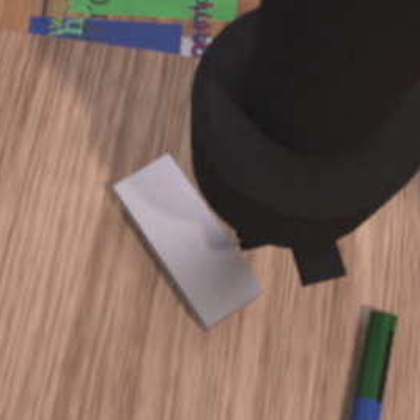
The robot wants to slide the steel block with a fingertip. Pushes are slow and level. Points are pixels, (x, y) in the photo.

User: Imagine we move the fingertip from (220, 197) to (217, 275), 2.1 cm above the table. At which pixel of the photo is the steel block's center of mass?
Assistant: (187, 244)

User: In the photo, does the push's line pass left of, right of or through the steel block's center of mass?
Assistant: Right of it

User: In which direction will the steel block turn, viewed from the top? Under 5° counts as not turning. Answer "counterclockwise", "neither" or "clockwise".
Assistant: clockwise
